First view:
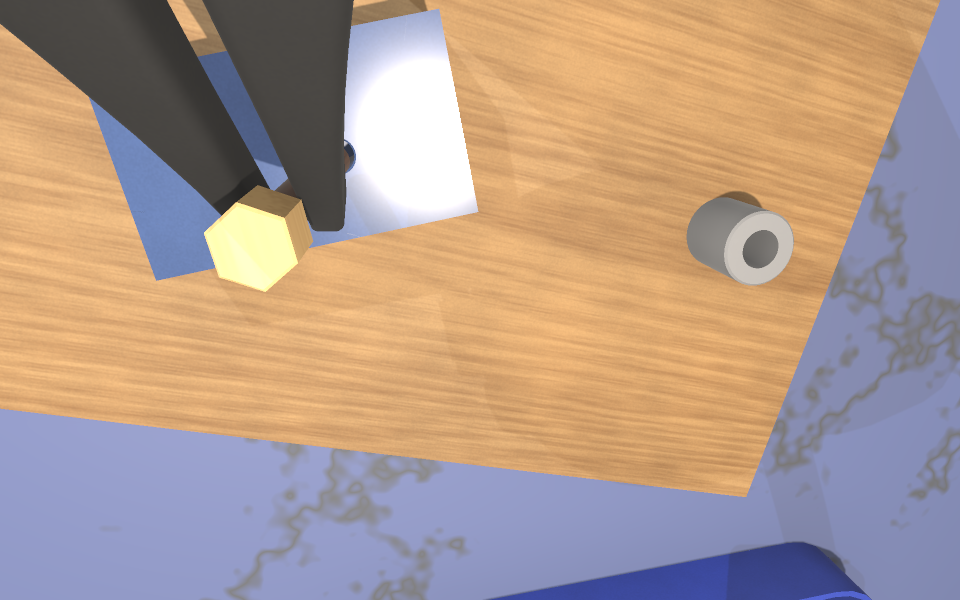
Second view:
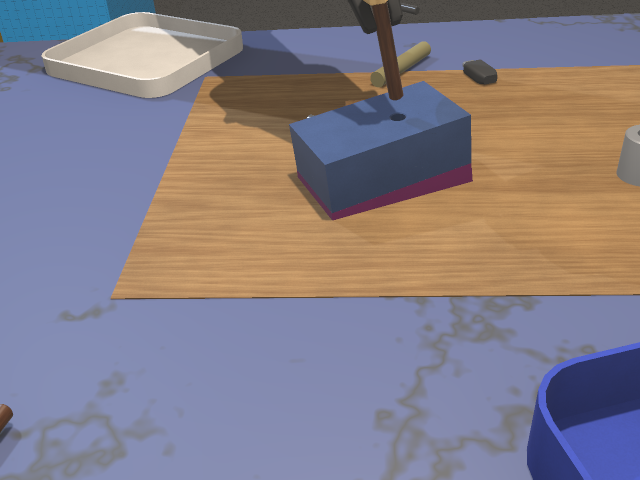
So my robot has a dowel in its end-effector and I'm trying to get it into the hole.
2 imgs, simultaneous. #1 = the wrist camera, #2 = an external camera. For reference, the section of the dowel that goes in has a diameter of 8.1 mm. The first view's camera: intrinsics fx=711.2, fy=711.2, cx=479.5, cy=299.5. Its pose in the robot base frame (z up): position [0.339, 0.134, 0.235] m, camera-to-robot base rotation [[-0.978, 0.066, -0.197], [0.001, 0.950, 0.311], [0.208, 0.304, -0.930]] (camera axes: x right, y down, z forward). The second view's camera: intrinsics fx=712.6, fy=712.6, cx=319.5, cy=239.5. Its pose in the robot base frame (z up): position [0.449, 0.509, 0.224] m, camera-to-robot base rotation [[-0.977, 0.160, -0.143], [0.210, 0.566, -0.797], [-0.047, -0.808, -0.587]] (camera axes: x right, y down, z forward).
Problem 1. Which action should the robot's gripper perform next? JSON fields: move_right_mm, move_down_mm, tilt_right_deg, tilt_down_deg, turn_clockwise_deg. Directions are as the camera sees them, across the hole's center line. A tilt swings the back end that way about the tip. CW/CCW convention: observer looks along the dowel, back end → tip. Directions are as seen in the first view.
{"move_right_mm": -0.1, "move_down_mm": 0.7, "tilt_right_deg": 6, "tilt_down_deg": -3, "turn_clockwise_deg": 0}
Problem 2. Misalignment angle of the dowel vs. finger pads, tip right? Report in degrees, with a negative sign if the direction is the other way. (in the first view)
0.0
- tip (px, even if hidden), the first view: (334, 160)
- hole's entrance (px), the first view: (337, 156)
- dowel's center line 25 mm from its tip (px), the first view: (312, 183)
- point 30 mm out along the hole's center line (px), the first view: (327, 174)
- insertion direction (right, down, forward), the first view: [-0.12, -0.33, 0.94]
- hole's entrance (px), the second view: (398, 116)
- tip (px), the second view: (396, 97)
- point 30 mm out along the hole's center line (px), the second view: (394, 67)
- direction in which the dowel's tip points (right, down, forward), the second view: [0.23, 0.72, 0.66]
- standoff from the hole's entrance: 12.0 mm
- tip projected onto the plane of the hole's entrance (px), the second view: (397, 116)
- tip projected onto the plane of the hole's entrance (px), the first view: (337, 153)
